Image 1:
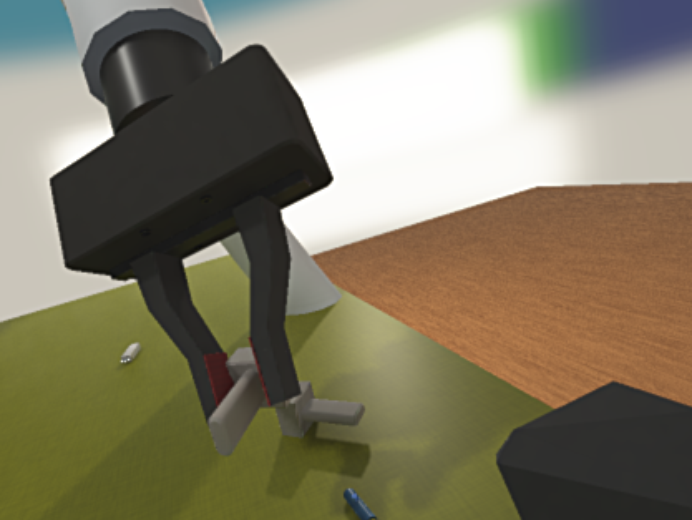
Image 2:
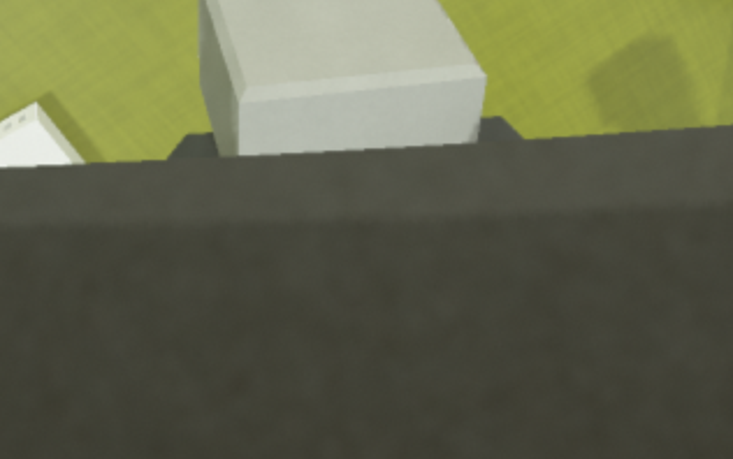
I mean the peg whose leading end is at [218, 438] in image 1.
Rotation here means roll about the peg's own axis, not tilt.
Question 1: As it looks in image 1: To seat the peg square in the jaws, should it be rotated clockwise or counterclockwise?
counterclockwise
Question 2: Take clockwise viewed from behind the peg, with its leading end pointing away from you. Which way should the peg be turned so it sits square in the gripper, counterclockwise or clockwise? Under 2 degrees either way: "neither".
clockwise
